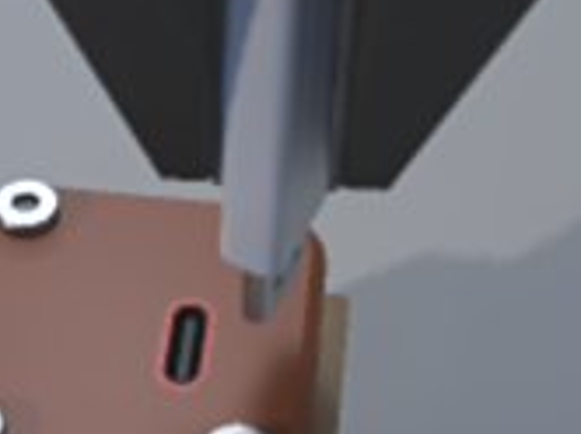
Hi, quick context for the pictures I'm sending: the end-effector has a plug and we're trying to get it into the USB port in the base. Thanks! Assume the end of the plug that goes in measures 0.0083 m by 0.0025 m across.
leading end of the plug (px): [271, 290]
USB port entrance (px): [186, 343]
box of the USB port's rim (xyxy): [162, 304, 208, 385]
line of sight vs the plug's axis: 43°
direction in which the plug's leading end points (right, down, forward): [-0.04, 0.60, 0.80]
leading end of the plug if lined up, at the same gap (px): [185, 296]
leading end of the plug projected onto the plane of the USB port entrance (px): [268, 337]

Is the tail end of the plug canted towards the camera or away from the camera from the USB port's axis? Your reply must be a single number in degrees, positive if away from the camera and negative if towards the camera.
1

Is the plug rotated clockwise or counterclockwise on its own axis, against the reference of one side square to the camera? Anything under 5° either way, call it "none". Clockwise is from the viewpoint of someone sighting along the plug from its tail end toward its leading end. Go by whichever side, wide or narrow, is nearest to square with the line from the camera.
clockwise

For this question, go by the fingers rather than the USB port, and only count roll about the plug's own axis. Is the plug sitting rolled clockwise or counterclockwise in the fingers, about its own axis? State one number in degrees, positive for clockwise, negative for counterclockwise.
21

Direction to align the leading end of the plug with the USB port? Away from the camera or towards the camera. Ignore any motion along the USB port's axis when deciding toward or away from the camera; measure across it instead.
towards

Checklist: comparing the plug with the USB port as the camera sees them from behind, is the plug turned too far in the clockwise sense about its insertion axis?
Yes

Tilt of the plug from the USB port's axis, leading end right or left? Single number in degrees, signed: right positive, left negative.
0

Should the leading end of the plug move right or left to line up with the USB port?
left

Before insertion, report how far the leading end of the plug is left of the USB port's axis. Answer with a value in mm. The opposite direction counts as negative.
-6.9
